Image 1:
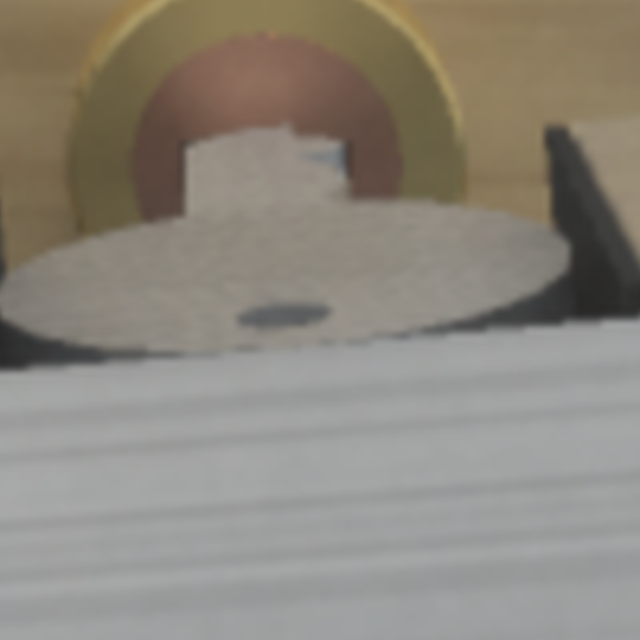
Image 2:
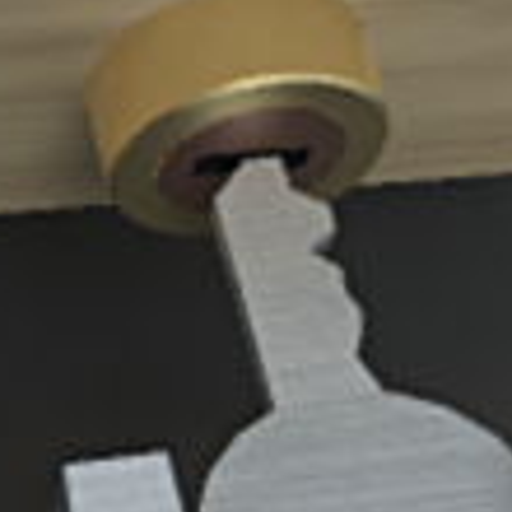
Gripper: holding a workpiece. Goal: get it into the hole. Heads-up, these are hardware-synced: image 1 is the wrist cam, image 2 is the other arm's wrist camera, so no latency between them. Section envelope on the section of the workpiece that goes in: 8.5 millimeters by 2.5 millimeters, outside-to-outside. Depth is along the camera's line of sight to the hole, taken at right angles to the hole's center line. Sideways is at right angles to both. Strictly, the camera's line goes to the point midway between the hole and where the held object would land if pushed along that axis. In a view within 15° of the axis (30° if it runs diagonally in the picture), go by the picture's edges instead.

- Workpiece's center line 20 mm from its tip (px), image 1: [276, 238]
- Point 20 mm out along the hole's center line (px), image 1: [275, 256]
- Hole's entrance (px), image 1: [266, 166]
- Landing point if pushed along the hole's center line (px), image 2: [255, 152]
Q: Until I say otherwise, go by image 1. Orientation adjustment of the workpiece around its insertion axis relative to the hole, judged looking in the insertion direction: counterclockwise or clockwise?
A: clockwise
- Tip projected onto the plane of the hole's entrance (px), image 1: [267, 145]
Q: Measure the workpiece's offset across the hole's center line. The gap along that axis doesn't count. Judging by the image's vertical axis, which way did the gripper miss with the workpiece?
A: Up
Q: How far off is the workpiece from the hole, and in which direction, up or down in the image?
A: 1 mm up
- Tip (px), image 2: [259, 168]
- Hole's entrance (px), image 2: [250, 161]
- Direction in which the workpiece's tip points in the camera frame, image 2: [-0.11, -0.83, 0.54]
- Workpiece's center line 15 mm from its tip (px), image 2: [310, 337]
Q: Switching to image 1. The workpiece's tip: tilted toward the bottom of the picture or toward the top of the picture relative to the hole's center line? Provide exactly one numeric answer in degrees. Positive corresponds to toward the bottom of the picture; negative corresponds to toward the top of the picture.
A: 0
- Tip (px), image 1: [267, 150]
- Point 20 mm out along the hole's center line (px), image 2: [318, 388]
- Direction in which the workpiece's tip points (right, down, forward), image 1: [0.07, -0.08, 0.99]
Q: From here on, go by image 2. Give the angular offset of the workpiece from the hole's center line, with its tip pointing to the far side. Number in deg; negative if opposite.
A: 0
